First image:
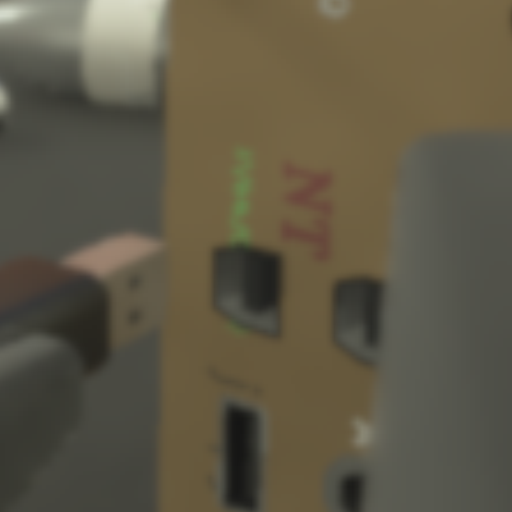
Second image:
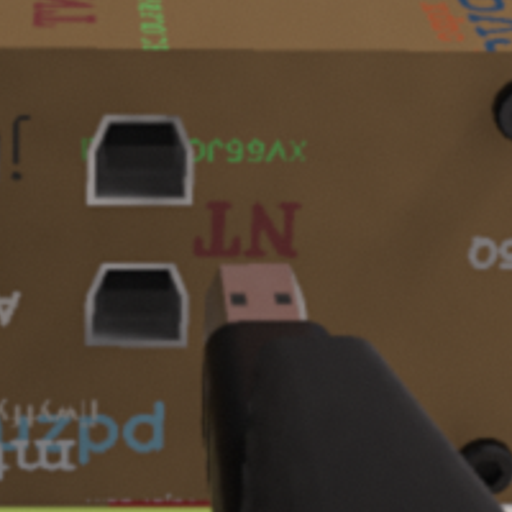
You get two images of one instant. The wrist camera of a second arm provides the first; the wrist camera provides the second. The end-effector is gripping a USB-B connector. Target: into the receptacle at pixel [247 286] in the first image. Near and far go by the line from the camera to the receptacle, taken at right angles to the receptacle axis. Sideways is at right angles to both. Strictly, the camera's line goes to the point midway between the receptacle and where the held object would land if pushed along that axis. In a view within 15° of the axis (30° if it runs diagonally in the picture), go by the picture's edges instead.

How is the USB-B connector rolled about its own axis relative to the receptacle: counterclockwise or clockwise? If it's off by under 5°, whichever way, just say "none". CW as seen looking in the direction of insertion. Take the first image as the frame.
none
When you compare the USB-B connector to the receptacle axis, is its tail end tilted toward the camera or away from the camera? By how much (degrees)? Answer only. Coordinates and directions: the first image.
Toward, 2°
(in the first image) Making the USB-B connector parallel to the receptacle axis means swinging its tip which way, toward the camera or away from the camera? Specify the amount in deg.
Toward, 2°
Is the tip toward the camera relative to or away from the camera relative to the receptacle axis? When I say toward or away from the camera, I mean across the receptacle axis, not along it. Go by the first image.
Toward
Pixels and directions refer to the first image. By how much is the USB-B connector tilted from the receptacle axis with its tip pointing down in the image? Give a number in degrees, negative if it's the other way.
-1
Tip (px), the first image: (137, 274)
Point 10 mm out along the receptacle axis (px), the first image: (191, 314)
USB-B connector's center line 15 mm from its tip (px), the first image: (42, 320)
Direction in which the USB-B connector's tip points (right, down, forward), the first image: [0.55, -0.21, 0.81]
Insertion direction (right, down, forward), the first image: [0.58, -0.21, 0.79]
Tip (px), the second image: (252, 301)
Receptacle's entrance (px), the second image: (140, 160)
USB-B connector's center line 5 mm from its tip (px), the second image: (258, 333)
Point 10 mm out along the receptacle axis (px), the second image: (144, 208)
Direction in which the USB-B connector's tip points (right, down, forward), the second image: [-0.03, -0.44, 0.90]
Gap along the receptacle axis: 22 mm
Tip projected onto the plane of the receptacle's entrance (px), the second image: (231, 184)
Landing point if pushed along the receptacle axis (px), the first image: (268, 215)
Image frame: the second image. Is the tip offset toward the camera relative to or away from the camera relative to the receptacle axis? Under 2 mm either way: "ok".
Away
